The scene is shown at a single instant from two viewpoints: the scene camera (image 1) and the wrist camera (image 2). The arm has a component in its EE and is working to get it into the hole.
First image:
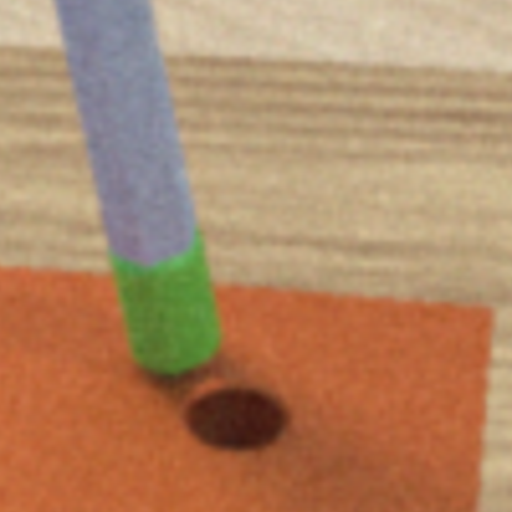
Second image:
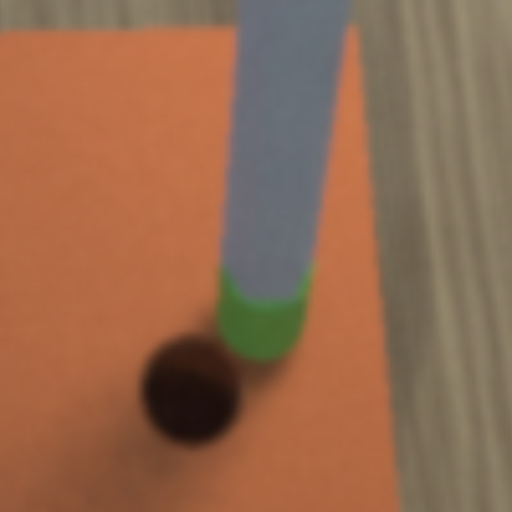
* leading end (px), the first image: [177, 349]
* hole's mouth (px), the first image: [235, 414]
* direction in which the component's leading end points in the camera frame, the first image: [0.17, 0.78, 0.61]
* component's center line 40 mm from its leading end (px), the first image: [105, 16]
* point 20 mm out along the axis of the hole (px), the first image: [241, 252]
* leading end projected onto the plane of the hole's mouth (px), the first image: [177, 361]
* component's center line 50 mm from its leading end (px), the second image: [287, 76]
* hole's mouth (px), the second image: [191, 390]
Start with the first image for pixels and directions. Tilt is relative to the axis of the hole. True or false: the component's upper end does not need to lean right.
false
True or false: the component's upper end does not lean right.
true
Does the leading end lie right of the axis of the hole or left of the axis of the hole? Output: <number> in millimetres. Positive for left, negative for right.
6
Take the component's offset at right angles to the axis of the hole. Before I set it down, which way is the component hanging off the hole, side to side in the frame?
Left
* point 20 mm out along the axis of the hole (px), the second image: [199, 349]
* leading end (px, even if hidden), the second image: [260, 318]
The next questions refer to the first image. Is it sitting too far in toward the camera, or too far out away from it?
Too far out away from it
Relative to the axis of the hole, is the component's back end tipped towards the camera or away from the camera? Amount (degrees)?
away, 1°
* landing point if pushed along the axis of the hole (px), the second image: [259, 321]
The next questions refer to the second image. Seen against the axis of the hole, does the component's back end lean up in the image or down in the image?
up
